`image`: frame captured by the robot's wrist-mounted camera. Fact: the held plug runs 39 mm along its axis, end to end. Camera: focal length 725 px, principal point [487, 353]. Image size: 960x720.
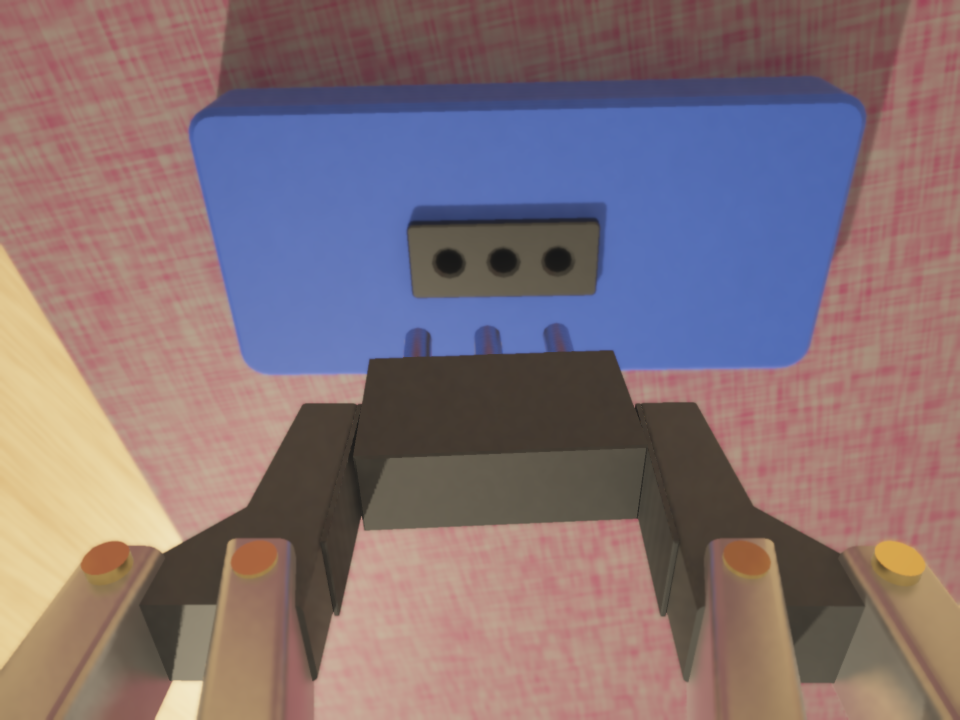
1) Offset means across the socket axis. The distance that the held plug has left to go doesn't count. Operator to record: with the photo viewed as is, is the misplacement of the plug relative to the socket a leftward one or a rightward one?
Leftward
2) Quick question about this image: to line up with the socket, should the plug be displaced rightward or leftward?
It should be displaced rightward.
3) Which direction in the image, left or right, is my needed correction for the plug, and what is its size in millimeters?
Right, 3.1 mm
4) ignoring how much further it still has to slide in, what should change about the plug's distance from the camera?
make it farther
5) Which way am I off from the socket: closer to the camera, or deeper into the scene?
Closer to the camera.
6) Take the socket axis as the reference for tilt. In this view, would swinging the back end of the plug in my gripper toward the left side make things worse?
No
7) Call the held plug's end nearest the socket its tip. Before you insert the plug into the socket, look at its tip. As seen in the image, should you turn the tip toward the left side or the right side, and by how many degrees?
The right side, 3.4 degrees
